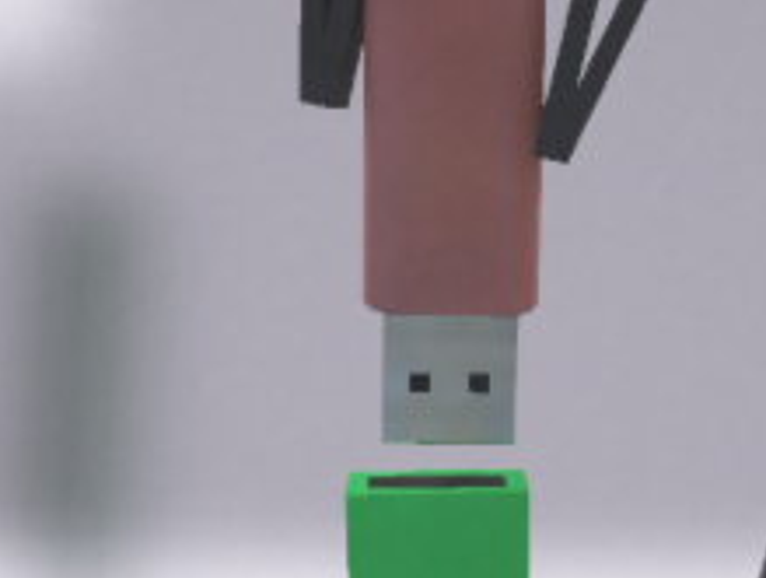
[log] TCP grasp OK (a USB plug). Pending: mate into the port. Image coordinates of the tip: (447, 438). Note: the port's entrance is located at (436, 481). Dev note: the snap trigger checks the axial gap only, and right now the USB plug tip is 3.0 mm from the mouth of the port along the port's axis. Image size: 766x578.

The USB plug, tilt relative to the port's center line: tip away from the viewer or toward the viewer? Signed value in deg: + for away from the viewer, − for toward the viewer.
2

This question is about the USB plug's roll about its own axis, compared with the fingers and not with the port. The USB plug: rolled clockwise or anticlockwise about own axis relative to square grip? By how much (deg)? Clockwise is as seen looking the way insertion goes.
7 degrees anticlockwise

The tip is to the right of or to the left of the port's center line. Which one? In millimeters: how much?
1.1 mm right

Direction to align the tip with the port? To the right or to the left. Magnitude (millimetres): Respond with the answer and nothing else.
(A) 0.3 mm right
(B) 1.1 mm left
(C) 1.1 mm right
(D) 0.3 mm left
B

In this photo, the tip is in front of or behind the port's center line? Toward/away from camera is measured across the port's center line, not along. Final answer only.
Behind

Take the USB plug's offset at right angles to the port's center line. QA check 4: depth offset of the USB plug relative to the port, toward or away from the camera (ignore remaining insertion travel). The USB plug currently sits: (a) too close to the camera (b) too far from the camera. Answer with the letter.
b

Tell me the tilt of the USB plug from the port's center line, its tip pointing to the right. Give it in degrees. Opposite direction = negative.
-2

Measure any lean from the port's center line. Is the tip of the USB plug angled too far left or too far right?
Too far left

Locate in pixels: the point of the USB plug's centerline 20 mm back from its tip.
(451, 219)

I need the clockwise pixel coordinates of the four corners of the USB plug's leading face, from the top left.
(382, 432), (512, 433), (515, 446), (381, 444)

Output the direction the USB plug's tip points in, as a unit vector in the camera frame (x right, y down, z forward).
[-0.01, 0.93, 0.36]

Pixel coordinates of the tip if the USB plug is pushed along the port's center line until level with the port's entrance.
(448, 470)
